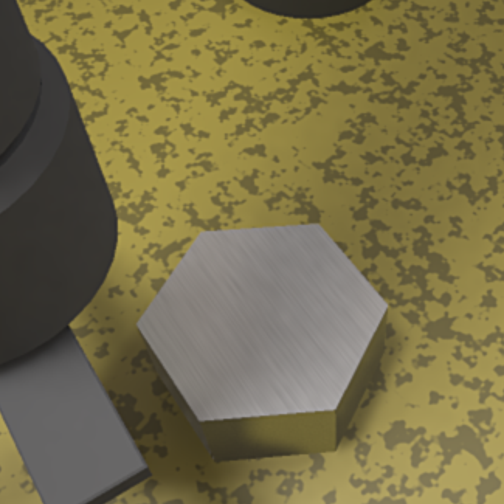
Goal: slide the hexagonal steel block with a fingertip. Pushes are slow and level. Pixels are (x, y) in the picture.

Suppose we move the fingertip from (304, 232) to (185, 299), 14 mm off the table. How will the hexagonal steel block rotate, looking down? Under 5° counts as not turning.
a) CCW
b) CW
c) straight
a
